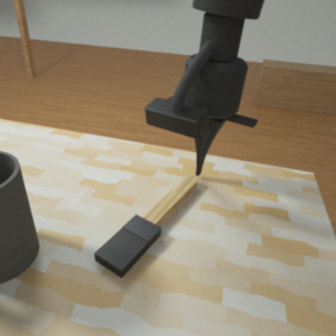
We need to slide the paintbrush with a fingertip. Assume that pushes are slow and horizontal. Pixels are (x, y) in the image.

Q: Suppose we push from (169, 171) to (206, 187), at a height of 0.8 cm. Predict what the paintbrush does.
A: It slides, and turns clockwise by about 15° (seen from above).

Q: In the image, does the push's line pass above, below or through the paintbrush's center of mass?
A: Above it

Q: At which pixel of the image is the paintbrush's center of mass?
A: (151, 221)

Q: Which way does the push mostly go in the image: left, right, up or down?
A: right
